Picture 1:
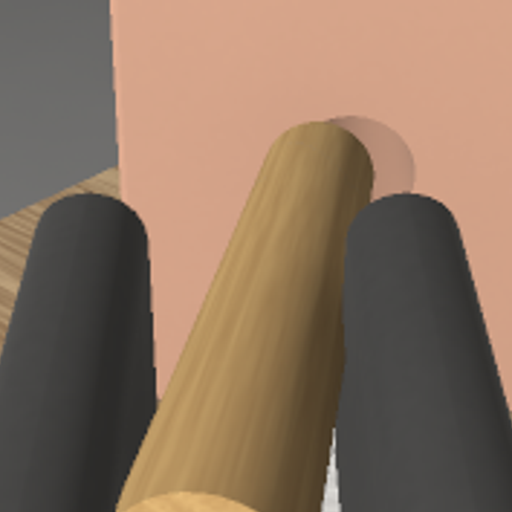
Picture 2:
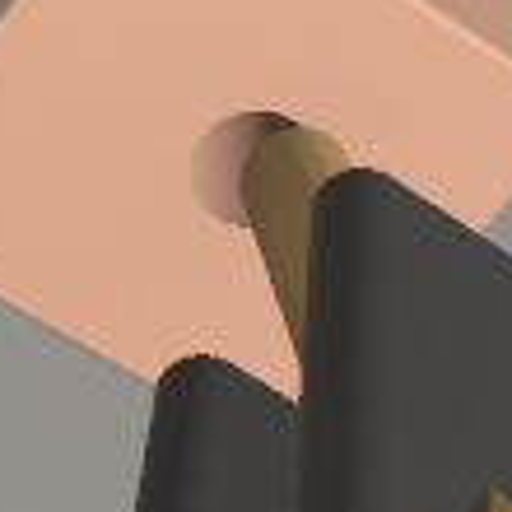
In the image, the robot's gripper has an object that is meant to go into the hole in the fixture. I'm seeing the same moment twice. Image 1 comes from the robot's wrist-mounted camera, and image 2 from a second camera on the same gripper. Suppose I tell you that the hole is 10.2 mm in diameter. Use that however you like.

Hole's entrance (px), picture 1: [349, 175]
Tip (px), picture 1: [318, 174]
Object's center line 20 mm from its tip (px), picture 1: [286, 286]
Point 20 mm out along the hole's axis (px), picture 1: [357, 319]
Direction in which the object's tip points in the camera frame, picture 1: [0.15, -0.36, 0.92]
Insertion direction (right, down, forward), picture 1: [0.05, -0.48, 0.88]
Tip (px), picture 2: [294, 177]
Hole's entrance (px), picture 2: [256, 170]
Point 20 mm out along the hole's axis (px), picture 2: [262, 326]
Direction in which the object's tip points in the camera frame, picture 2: [-0.24, -0.33, 0.91]
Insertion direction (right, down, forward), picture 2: [-0.08, -0.34, 0.94]
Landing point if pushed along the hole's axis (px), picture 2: [293, 156]
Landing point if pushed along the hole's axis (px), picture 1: [318, 156]

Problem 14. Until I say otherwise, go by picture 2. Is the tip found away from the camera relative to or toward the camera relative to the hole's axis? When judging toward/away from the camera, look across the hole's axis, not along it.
Toward

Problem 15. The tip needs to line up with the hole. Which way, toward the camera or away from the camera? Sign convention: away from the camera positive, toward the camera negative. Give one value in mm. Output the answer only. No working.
+1

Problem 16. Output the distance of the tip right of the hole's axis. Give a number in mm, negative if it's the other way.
+3

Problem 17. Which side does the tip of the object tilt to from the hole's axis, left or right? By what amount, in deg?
Left, 9°

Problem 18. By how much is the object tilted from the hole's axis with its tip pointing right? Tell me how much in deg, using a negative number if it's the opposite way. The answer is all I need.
-9

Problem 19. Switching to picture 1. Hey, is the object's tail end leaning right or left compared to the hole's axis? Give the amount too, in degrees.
Left, 5°
